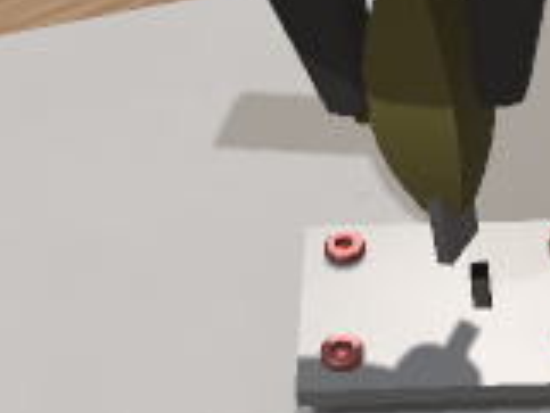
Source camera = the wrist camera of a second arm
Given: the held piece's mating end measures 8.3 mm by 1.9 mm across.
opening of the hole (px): (480, 284)
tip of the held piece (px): (459, 247)
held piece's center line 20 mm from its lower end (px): (432, 100)
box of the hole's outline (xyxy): [470, 262, 491, 307]
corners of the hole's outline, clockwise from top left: (470, 263), (486, 262), (491, 307), (474, 307)
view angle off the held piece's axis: 59°
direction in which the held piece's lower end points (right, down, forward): [0.14, 0.83, 0.54]
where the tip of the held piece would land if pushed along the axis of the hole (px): (458, 302)

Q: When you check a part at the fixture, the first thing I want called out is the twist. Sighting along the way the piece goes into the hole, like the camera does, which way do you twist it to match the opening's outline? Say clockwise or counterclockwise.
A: counterclockwise

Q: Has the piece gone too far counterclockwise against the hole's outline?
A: No

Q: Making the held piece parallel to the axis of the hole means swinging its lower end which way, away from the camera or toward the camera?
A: away

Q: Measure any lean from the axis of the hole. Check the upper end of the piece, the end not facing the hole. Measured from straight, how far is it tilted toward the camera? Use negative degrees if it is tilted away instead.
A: -9°

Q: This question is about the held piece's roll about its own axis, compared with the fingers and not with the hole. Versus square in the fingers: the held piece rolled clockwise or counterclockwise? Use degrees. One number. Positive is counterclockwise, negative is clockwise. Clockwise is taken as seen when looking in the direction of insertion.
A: -13

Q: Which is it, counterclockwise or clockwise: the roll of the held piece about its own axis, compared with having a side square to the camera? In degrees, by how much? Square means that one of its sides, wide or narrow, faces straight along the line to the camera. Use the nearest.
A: 29° clockwise

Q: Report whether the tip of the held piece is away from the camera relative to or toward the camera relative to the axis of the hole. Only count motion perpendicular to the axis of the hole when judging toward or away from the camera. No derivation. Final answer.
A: toward
